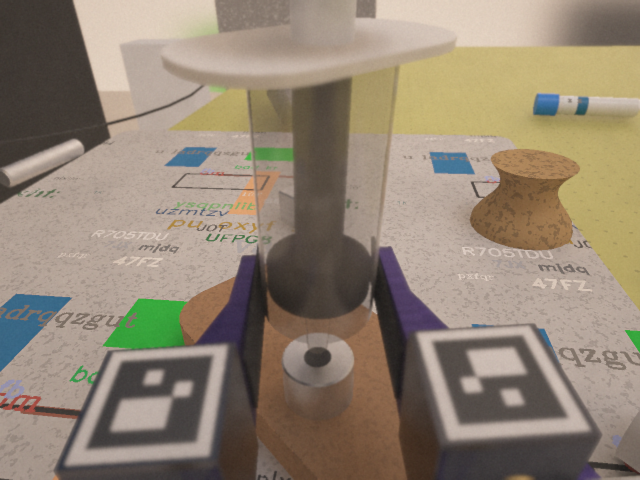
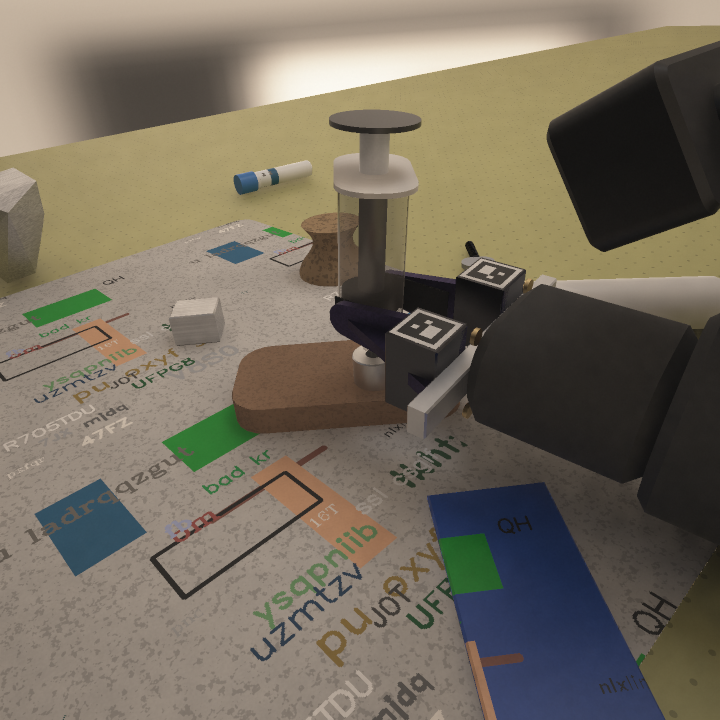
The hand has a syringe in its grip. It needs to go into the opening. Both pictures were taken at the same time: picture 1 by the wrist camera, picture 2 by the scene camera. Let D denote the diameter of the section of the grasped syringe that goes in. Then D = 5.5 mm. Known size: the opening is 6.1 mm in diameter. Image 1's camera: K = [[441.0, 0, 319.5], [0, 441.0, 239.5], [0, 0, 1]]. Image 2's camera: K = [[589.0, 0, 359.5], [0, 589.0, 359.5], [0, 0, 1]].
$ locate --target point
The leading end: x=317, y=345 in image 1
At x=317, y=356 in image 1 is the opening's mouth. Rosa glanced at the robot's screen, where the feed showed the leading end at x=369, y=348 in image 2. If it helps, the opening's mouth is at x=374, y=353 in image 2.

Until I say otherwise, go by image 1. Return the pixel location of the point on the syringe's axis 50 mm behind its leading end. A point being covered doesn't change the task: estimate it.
x=320, y=128
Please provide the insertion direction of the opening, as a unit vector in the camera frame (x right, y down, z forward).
[0.02, 0.86, 0.51]
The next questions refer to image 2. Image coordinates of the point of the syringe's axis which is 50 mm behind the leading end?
x=372, y=213
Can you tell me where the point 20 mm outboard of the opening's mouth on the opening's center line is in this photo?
x=370, y=303
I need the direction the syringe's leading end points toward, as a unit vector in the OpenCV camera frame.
[-0.01, 0.84, 0.54]
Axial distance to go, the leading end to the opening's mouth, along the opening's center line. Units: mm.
1 mm
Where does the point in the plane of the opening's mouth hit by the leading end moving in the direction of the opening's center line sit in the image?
x=369, y=351
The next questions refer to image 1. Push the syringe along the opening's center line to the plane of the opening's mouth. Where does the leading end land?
x=317, y=350
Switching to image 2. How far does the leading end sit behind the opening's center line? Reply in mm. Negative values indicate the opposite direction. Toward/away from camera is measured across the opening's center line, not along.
1
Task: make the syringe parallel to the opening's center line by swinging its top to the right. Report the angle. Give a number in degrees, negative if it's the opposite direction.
-4
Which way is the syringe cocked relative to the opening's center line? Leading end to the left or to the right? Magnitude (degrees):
Left, 4 degrees
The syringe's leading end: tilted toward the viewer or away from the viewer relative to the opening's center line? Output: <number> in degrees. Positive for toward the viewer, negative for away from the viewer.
-1
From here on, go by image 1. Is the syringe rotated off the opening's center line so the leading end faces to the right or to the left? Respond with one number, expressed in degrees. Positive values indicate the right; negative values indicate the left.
-2
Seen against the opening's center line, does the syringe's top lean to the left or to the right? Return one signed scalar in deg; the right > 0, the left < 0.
2
